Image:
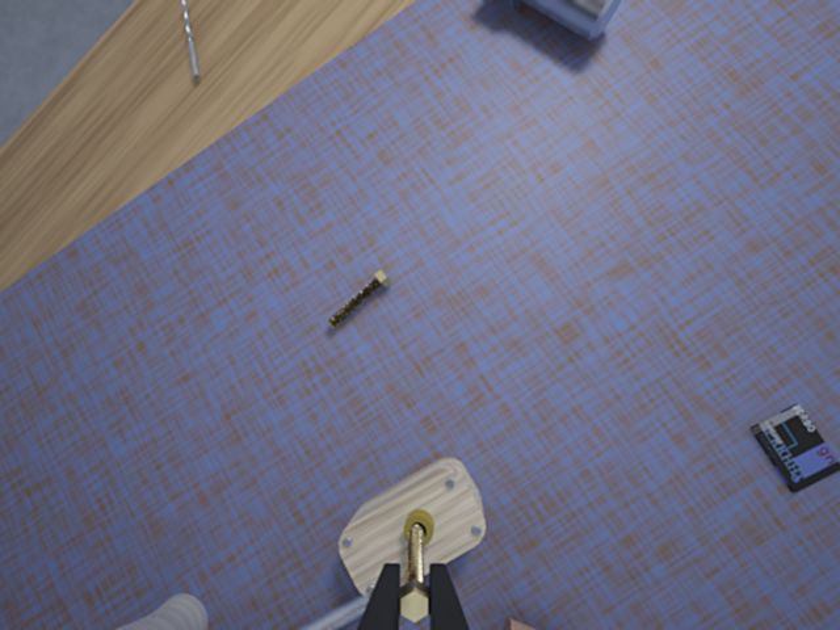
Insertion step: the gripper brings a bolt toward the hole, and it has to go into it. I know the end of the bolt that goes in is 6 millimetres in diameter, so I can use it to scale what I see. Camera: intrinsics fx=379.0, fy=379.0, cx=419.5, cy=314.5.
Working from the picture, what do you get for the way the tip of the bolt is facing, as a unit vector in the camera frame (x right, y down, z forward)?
[0.00, 0.00, 1.00]

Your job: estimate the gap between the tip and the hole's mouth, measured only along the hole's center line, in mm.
3.2 mm

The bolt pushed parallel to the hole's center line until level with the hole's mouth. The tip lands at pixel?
[416, 528]

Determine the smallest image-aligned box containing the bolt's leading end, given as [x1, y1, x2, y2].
[408, 525, 422, 539]

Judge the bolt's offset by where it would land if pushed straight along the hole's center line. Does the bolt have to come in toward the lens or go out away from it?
out

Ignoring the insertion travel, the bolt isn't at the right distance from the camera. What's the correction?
Move it farther from the camera.

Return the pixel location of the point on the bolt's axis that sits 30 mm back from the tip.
[414, 585]

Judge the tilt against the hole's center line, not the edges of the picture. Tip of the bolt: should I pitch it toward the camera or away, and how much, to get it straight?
Away, 5°

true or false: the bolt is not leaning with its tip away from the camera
true

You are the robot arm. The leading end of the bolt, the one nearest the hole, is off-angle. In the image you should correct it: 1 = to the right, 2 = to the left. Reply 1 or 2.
1

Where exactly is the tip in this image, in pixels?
[415, 532]

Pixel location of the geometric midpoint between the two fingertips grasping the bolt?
[414, 582]

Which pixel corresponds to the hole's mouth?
[418, 531]
